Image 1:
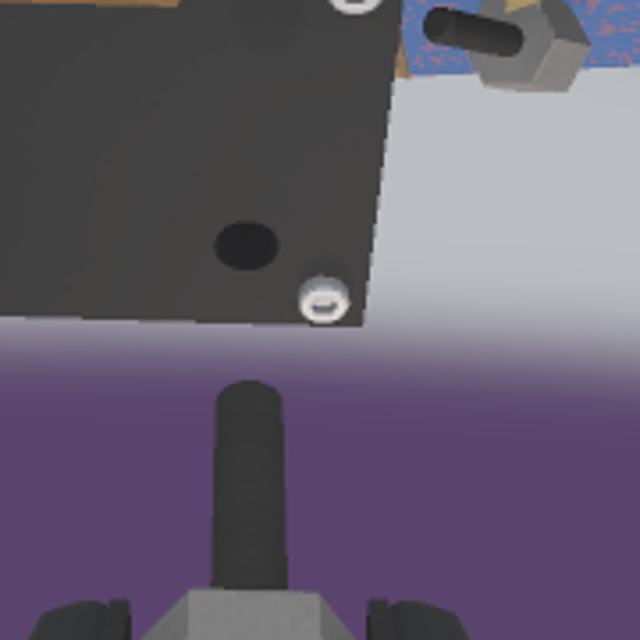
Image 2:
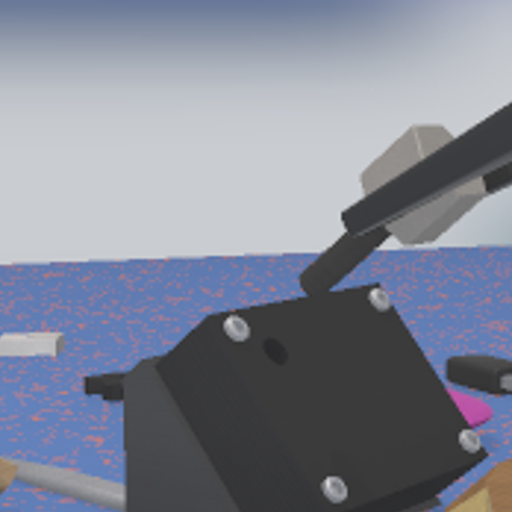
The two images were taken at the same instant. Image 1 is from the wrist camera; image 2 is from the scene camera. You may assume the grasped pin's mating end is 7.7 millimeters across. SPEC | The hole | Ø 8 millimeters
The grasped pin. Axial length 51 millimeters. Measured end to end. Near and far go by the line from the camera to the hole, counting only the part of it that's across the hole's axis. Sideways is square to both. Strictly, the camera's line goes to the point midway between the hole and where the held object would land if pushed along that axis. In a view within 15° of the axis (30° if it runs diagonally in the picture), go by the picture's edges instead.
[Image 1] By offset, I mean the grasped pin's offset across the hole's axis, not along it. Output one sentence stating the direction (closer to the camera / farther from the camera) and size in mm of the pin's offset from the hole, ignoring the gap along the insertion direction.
The pin is 6.3 mm farther from the camera.
